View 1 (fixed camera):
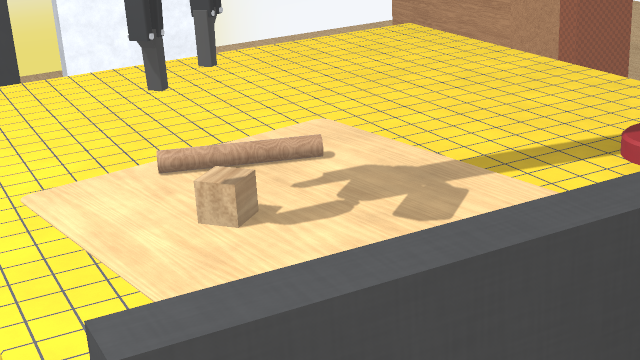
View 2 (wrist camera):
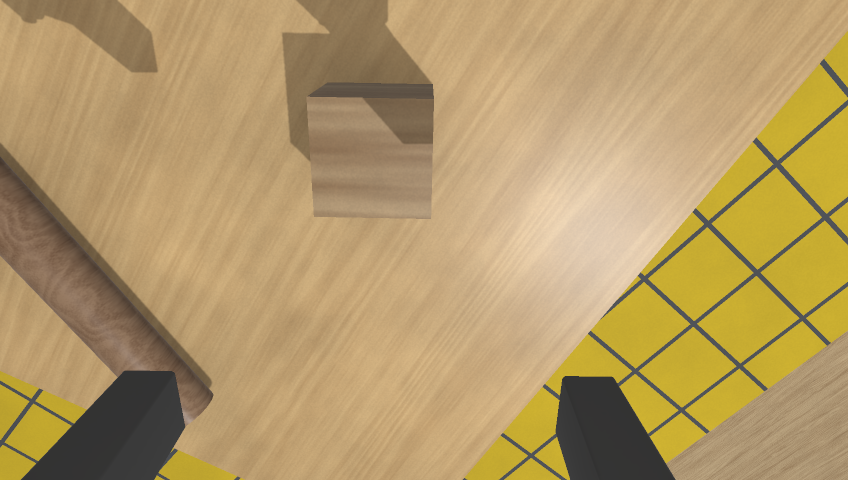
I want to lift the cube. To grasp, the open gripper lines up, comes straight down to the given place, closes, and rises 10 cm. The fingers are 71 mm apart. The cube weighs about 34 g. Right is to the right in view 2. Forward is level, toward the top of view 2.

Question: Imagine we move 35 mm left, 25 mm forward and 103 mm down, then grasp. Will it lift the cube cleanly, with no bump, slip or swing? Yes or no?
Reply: No

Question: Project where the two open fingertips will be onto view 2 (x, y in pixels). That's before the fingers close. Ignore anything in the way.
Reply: [190, 147] and [396, 149]

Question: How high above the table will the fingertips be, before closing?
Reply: 22 mm

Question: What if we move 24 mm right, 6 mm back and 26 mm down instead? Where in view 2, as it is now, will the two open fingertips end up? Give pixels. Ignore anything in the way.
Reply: [331, 349] and [632, 353]

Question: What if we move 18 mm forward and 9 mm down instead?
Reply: [184, 292] and [556, 297]
